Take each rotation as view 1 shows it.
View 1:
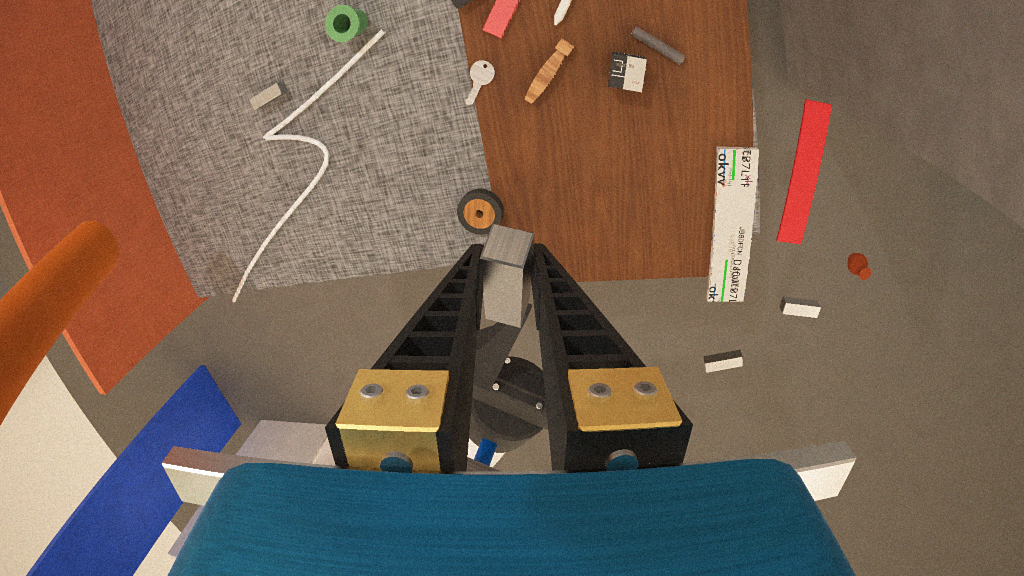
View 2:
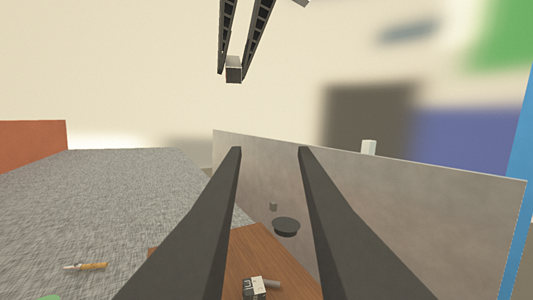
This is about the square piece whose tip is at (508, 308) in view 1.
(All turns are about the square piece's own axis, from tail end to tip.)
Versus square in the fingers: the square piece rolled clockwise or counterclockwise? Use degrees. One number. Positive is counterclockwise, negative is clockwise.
-17
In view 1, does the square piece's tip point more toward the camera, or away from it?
Away
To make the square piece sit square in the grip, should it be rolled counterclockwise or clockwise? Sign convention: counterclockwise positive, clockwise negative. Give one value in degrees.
+17
